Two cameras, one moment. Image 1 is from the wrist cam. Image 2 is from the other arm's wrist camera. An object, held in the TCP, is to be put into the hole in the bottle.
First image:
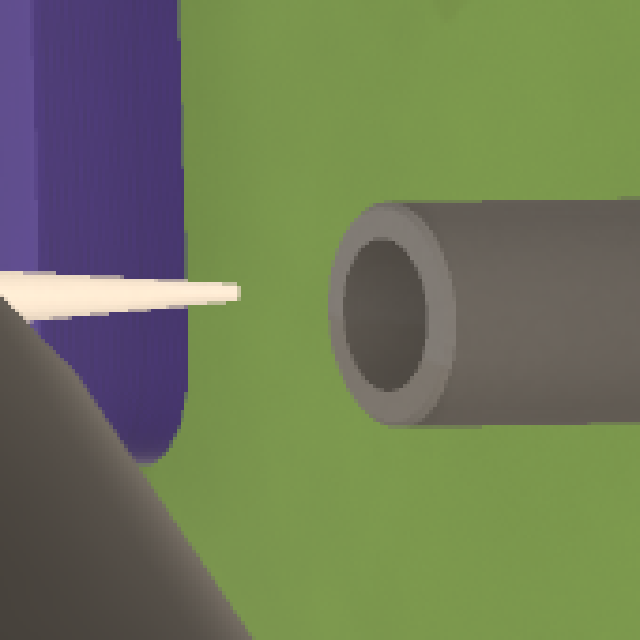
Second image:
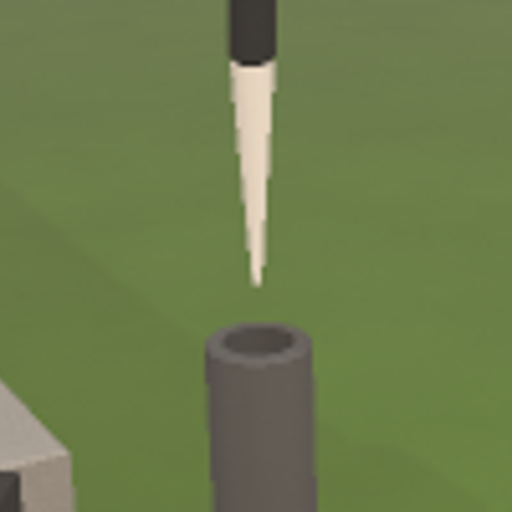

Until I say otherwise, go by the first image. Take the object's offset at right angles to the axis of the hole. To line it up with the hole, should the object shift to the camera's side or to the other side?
the camera's side
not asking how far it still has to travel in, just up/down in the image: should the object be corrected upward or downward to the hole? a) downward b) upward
a
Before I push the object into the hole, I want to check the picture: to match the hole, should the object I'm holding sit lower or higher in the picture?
lower
